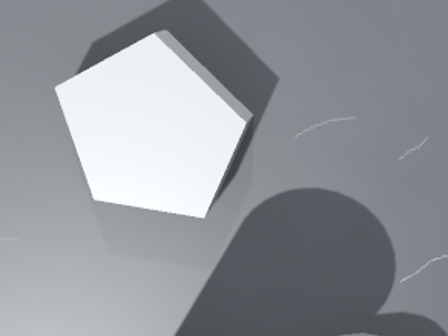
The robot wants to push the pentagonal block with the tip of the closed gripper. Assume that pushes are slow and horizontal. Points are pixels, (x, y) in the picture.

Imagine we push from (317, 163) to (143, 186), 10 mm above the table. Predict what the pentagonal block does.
It slides, and turns clockwise by about 40° (seen from above).
